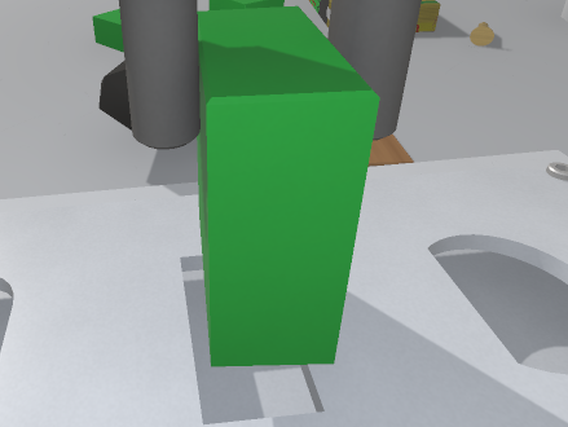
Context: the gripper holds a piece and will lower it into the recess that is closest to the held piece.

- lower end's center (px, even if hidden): x=254, y=277
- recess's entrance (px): x=239, y=321
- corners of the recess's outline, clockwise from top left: x=180, y=257, x=265, y=249, x=324, y=411, x=203, y=424
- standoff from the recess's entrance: 12 mm
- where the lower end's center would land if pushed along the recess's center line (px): x=252, y=318
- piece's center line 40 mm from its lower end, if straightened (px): x=262, y=91
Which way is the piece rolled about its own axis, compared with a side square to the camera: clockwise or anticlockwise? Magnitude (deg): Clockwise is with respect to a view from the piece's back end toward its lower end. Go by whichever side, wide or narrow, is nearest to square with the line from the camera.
anticlockwise, 10 degrees
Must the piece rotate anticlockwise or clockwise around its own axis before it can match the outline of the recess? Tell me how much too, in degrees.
anticlockwise, 5 degrees
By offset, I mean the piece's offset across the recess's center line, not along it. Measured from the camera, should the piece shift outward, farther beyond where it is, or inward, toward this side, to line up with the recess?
Inward
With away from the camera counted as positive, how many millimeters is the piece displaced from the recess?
1 mm
